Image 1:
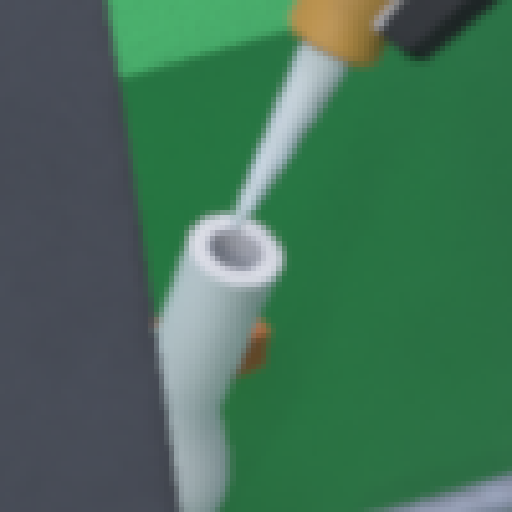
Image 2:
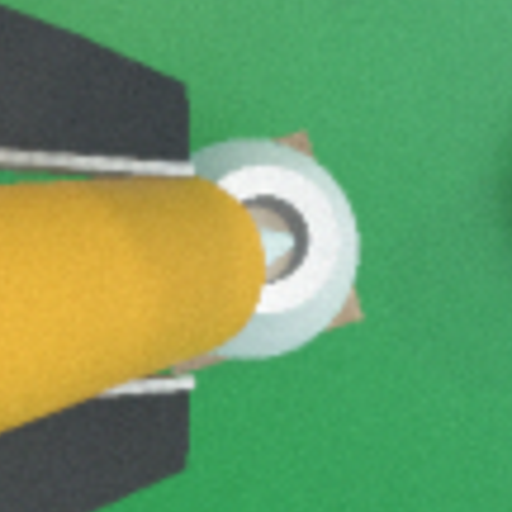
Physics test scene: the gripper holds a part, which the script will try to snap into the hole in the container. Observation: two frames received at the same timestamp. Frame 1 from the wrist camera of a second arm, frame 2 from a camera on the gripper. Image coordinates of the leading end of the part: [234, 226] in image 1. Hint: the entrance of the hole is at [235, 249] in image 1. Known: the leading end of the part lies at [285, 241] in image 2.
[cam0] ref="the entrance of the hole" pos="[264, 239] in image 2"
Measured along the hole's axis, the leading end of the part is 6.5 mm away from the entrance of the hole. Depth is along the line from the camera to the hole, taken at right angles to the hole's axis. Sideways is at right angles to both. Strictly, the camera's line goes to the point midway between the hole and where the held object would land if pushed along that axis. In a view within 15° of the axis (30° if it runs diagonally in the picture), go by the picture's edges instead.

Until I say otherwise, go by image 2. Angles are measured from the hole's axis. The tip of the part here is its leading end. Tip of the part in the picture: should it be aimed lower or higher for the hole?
lower
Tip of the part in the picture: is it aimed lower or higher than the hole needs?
higher
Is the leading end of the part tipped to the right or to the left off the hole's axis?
Right
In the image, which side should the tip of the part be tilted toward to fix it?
Left
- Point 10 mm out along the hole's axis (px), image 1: [250, 210]
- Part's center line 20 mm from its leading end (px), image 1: [285, 131]
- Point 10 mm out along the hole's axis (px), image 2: [268, 237]
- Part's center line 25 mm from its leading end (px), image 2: [220, 256]
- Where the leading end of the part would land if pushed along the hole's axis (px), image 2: [282, 243]
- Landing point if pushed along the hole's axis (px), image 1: [225, 251]
